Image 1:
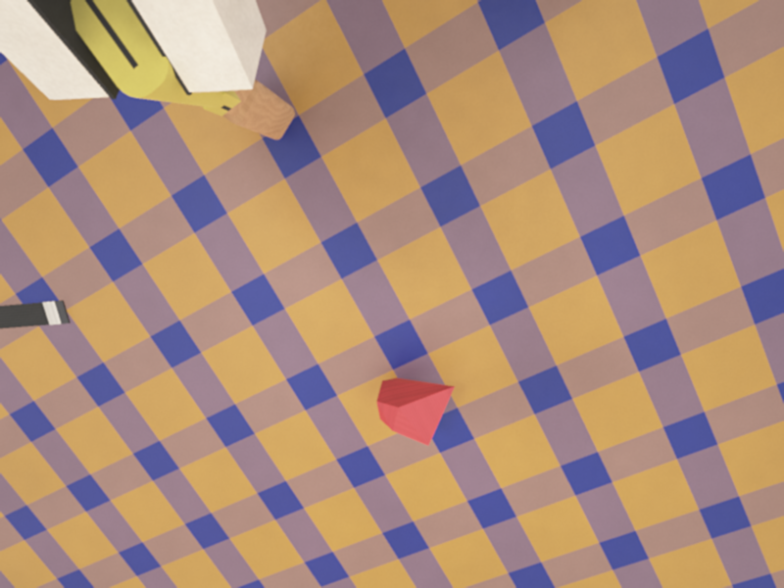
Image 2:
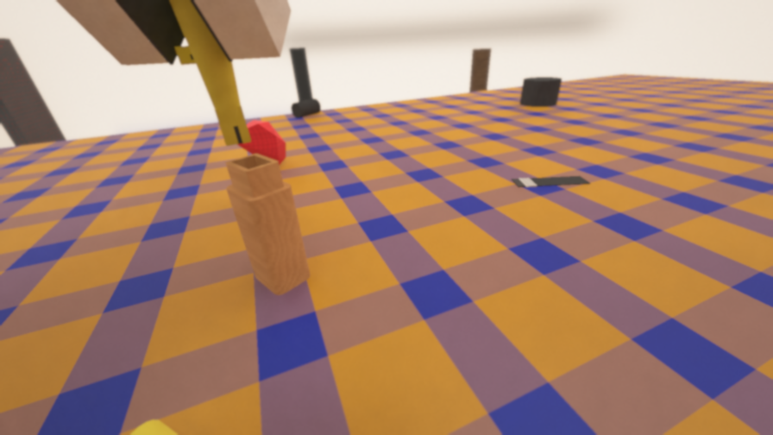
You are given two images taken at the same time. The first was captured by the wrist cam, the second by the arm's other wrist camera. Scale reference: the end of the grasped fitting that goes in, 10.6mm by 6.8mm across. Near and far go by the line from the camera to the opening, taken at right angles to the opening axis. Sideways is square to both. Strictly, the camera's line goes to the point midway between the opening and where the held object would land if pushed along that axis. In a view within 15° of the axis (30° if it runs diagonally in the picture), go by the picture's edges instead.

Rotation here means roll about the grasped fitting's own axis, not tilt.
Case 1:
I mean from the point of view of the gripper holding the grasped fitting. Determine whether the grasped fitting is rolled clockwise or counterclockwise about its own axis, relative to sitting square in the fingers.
Counterclockwise
